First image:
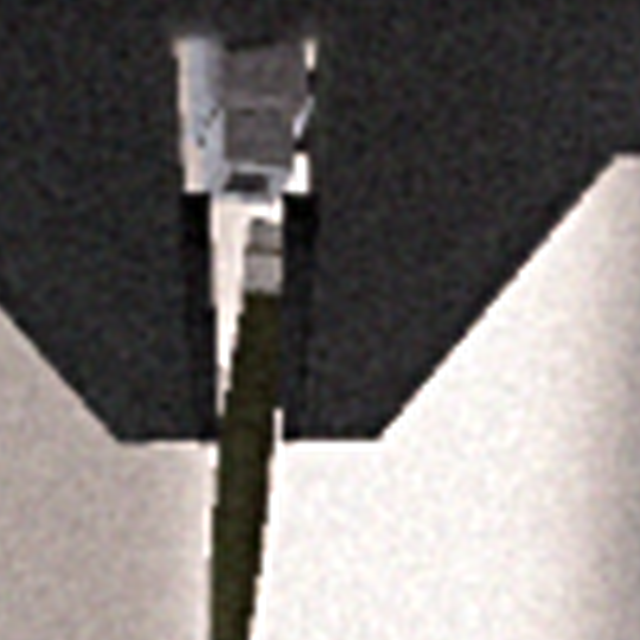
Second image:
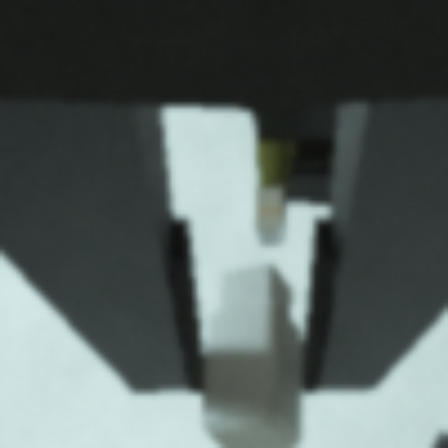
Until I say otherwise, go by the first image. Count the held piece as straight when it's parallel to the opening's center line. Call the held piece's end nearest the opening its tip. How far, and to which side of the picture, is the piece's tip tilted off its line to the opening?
5.6° to the right
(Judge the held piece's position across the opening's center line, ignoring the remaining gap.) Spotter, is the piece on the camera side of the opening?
Yes
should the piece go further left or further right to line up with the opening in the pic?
further left
